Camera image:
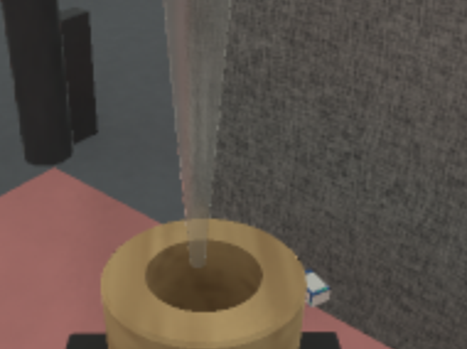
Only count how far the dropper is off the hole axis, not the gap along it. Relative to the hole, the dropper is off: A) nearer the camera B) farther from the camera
B
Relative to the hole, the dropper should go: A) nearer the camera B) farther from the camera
A
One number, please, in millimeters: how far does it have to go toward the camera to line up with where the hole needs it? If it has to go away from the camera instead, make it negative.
+0.9 mm
